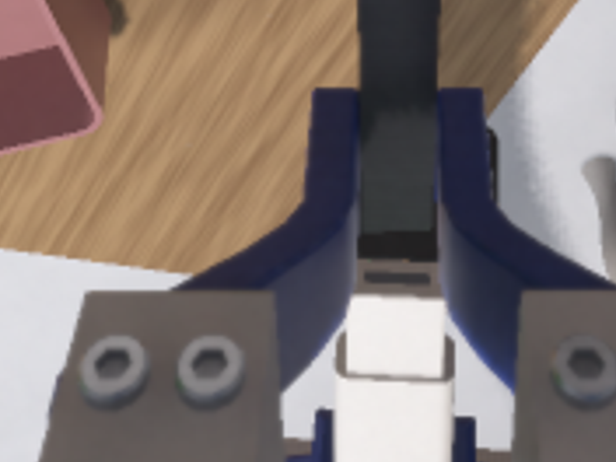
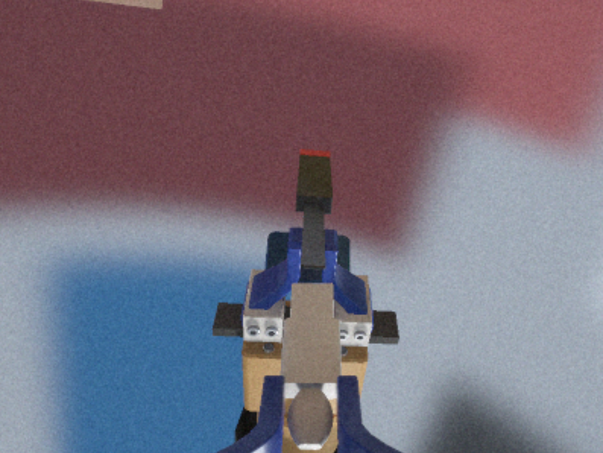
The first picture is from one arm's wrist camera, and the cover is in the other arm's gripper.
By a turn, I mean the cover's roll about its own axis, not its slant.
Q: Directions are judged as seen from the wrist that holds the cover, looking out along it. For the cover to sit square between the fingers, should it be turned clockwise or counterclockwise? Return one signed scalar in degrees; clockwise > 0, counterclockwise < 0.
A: 0
